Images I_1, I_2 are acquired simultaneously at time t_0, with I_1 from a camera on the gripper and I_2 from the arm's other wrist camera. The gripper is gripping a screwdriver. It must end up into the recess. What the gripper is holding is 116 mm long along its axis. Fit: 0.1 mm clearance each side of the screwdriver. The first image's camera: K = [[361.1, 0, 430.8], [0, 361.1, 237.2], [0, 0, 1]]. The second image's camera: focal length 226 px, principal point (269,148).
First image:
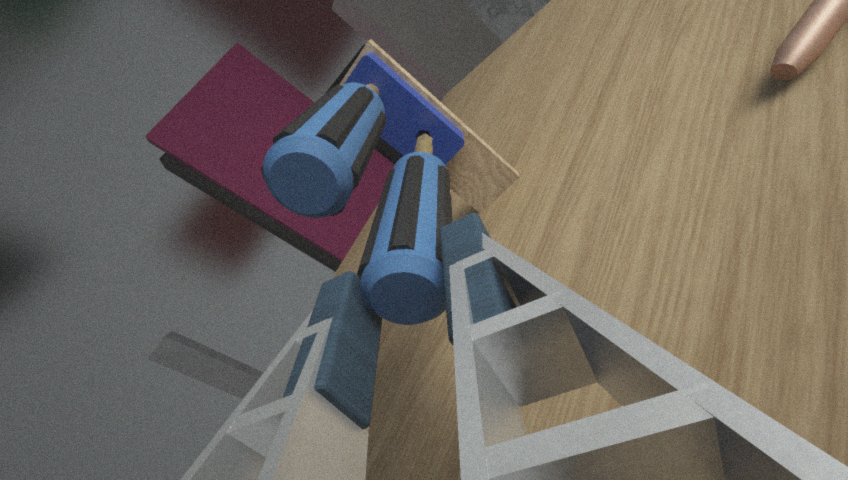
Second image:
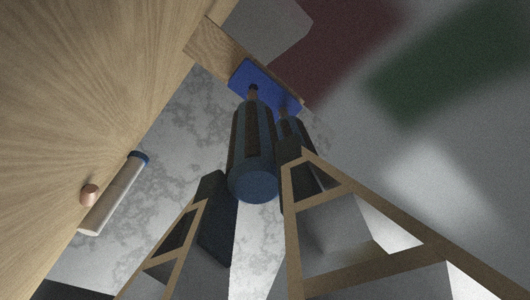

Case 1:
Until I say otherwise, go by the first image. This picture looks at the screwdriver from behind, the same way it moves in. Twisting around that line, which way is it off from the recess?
Clockwise.

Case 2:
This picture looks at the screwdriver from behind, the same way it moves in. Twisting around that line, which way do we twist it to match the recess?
Counterclockwise.
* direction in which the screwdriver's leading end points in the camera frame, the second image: [-0.08, -0.53, 0.84]
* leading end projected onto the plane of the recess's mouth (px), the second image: (252,89)
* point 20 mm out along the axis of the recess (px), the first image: (421,150)
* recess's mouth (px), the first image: (423,137)
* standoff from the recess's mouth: 10 mm

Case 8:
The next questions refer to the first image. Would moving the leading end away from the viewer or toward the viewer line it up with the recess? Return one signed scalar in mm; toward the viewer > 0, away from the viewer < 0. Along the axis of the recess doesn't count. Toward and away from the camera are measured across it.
-1

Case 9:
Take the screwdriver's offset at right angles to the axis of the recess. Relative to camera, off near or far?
Near
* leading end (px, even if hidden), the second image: (252,93)
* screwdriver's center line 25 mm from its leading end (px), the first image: (422,159)
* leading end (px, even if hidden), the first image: (424,141)
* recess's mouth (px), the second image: (253,88)

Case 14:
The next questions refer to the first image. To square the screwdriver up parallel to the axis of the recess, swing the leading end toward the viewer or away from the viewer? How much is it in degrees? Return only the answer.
0 deg
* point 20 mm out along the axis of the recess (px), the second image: (253,95)
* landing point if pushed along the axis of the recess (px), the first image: (425,135)
